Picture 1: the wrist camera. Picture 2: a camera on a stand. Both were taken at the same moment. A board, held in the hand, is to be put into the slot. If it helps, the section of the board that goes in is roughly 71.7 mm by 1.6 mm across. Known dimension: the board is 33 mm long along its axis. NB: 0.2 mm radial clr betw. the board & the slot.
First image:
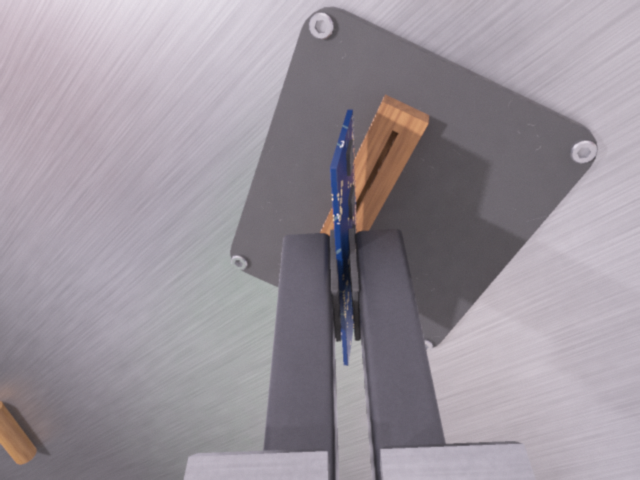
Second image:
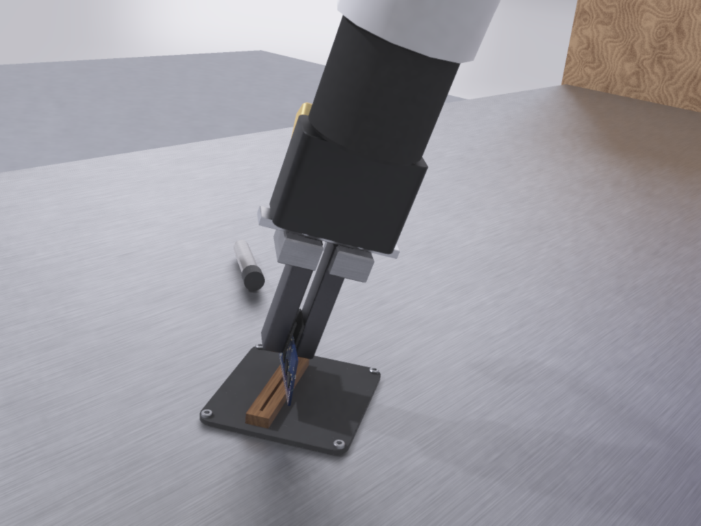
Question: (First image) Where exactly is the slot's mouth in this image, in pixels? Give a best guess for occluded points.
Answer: x=348, y=222
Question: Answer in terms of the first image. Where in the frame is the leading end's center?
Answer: x=353, y=214
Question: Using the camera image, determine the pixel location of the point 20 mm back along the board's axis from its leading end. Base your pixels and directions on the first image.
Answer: x=346, y=253
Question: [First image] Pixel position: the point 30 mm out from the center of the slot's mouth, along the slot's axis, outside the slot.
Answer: x=330, y=276
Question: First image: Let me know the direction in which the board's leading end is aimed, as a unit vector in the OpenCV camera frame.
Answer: [0.15, -0.63, 0.76]
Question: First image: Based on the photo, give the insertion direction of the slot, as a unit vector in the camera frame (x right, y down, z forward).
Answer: [0.22, -0.57, 0.80]
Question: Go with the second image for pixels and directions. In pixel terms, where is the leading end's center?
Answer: x=283, y=373
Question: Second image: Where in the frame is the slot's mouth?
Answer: x=279, y=382
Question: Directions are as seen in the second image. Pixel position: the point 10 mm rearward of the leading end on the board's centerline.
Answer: x=285, y=360
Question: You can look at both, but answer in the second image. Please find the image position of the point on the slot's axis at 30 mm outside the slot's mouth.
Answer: x=283, y=341
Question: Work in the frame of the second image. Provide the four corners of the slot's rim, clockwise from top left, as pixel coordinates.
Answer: x=294, y=358, x=297, y=359, x=263, y=410, x=259, y=409
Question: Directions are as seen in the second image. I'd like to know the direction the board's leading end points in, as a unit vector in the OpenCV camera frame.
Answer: [-0.17, 0.89, 0.42]
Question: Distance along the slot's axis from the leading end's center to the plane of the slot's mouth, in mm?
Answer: 3.7 mm
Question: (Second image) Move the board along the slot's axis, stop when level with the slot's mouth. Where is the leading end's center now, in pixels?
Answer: x=282, y=378
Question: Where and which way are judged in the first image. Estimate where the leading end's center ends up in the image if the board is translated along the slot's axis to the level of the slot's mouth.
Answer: x=355, y=209
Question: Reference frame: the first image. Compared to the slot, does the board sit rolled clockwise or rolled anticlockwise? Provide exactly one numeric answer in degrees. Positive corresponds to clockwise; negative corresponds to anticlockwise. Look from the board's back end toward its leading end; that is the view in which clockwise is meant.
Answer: -24
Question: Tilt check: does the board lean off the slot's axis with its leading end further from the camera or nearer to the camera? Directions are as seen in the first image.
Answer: nearer
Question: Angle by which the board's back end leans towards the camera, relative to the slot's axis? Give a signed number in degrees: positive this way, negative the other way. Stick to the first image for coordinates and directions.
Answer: -3
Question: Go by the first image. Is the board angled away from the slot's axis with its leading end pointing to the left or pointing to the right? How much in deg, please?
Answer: 5° left
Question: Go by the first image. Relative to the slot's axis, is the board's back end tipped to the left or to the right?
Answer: right
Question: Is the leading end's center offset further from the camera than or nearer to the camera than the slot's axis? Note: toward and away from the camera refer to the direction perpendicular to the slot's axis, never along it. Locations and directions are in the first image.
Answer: nearer
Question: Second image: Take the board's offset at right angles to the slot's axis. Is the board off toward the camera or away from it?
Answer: away
